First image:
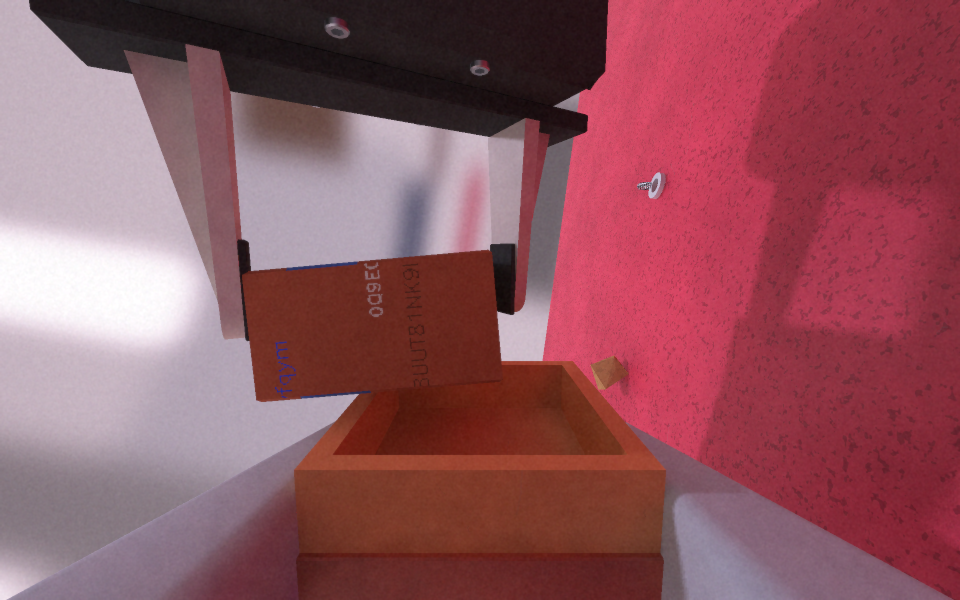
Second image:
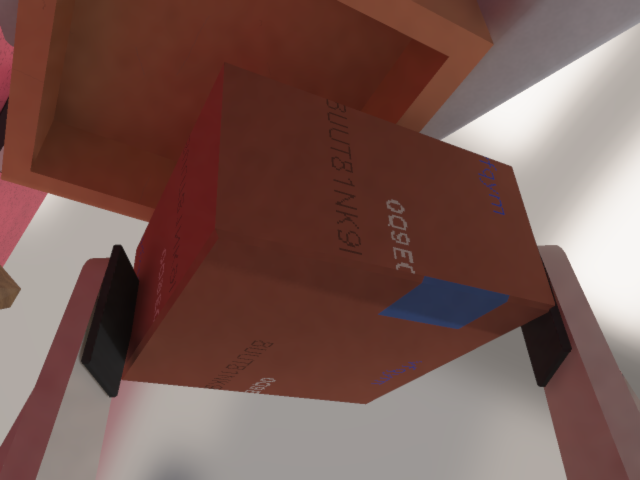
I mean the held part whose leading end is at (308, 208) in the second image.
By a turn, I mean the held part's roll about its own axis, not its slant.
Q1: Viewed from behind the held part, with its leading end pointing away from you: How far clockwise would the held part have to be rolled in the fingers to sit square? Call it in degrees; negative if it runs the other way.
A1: -29.5
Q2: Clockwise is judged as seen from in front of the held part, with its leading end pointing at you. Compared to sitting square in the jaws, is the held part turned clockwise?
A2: no
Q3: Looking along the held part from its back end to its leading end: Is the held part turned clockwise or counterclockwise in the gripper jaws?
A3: clockwise
